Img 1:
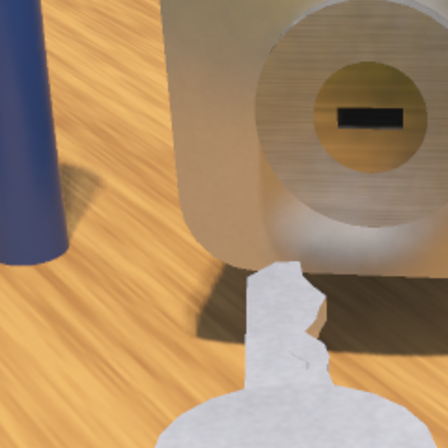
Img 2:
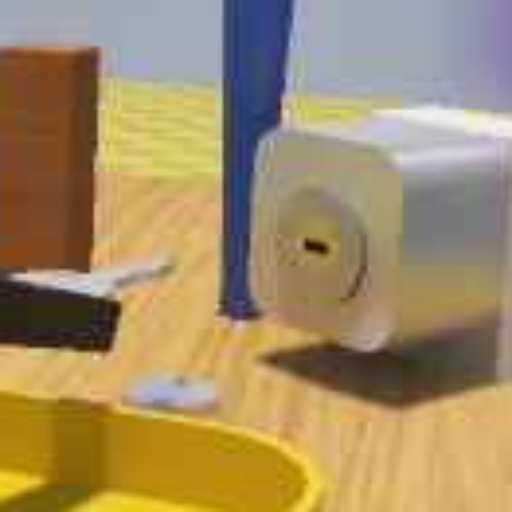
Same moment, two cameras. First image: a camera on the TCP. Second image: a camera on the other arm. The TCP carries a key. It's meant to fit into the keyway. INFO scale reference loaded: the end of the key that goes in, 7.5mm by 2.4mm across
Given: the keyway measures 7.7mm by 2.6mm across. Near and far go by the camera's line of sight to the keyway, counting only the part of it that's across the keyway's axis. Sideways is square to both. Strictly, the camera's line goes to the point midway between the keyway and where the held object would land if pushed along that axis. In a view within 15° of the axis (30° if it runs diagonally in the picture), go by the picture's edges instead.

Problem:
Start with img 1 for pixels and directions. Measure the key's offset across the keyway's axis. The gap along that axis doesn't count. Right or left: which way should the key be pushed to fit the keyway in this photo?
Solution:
It should be pushed to the right.

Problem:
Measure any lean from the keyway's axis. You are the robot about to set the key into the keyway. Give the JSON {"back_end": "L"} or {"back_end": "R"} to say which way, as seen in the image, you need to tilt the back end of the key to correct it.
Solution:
{"back_end": "L"}

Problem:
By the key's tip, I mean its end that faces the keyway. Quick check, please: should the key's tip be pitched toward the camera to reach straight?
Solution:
Yes

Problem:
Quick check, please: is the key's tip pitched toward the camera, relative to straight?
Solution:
No

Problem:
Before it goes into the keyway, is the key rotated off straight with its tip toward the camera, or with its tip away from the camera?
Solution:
It's rotated with its tip away from the camera.

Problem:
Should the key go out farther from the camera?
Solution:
No

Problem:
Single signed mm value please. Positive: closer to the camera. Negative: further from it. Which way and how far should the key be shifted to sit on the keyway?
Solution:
1
